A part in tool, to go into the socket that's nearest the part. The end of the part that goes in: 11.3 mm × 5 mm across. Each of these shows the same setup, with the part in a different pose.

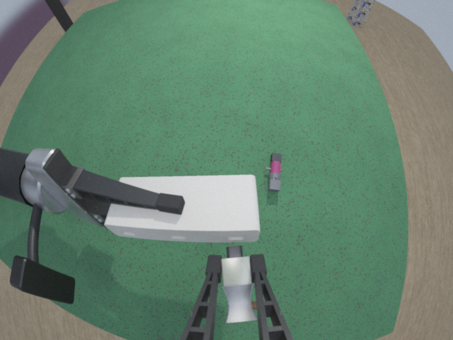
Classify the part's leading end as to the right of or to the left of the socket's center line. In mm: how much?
left, 2 mm
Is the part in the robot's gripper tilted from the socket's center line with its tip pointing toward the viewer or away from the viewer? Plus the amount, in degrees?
toward, 11°
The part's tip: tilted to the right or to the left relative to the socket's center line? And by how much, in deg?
left, 5°
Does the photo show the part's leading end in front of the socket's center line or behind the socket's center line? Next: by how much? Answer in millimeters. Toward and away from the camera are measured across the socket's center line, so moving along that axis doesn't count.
behind, 1 mm
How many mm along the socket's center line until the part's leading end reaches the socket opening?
6 mm

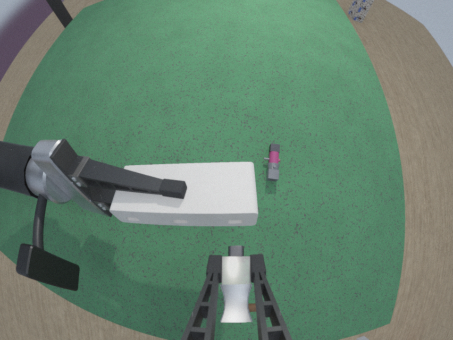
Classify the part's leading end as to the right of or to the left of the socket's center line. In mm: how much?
0 mm
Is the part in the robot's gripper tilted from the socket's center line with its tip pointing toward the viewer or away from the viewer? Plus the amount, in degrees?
toward, 3°
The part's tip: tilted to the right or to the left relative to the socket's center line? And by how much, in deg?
0°
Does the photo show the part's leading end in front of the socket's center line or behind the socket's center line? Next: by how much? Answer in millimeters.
0 mm
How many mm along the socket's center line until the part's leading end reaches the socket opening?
20 mm

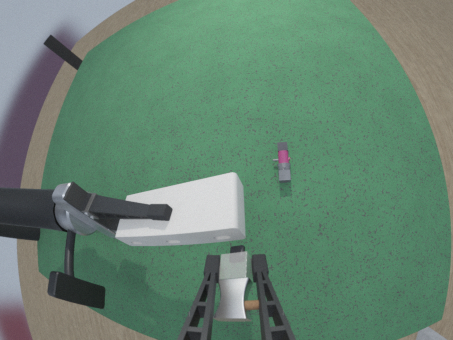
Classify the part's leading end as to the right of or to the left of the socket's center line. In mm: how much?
right, 12 mm
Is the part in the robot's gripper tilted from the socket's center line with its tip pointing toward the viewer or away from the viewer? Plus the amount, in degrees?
away, 15°
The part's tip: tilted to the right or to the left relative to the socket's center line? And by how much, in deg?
right, 5°
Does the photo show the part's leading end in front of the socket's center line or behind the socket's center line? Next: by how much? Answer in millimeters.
behind, 4 mm
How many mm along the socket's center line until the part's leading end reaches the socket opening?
6 mm

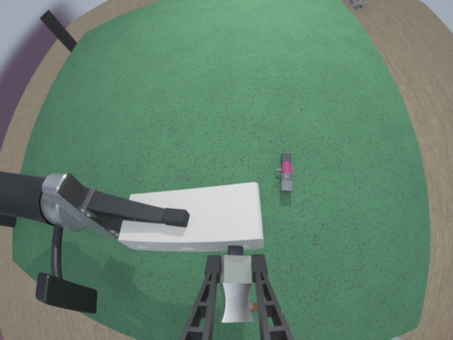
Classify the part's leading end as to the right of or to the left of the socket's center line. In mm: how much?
left, 4 mm
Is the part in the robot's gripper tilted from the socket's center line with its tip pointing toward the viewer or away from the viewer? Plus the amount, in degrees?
0°
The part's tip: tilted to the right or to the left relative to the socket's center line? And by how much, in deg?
0°
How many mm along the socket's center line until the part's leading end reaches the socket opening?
0 mm

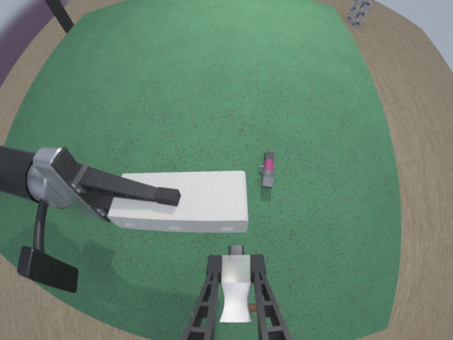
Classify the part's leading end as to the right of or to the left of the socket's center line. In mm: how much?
right, 7 mm
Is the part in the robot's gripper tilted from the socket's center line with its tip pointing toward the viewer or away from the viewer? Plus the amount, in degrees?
away, 2°
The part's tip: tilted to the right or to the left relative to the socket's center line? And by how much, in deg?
right, 1°
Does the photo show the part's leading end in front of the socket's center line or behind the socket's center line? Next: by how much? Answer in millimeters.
in front, 6 mm
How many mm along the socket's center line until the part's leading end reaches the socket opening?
17 mm

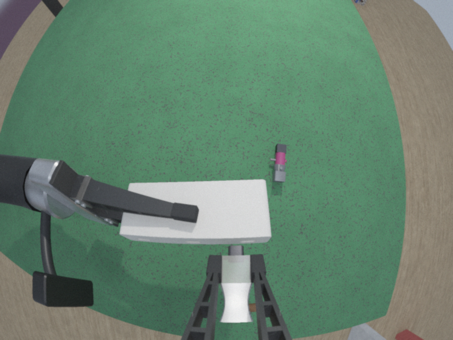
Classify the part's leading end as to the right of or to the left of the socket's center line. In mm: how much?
left, 9 mm
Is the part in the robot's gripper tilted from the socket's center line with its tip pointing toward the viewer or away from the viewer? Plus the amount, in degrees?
away, 8°
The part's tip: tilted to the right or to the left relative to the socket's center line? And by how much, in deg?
0°
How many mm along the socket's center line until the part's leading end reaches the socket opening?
5 mm

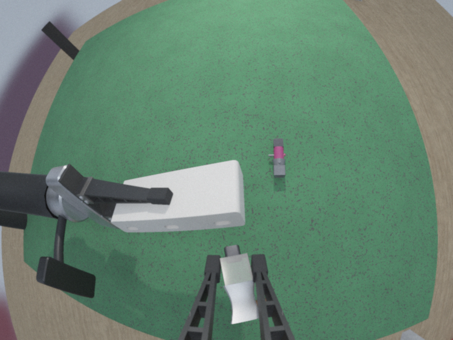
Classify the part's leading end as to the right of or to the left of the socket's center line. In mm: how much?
right, 7 mm
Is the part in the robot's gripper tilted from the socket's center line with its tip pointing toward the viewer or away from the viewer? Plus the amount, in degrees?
0°
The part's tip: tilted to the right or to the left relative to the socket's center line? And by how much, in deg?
left, 11°
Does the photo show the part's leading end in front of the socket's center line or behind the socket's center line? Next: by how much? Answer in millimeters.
behind, 5 mm
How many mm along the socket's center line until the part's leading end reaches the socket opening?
17 mm

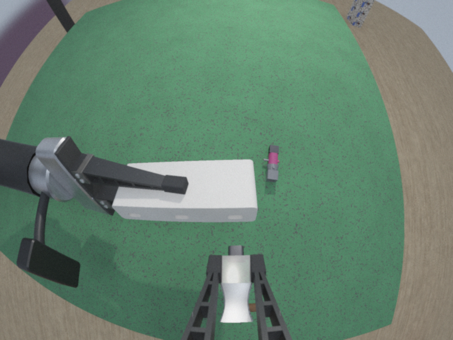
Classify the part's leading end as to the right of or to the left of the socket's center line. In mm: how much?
0 mm
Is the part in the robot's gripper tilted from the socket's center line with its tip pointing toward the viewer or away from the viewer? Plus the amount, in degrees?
0°
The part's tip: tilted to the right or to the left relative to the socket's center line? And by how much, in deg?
0°
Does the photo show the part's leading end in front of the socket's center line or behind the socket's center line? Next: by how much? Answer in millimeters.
0 mm
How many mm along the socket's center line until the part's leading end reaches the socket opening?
24 mm
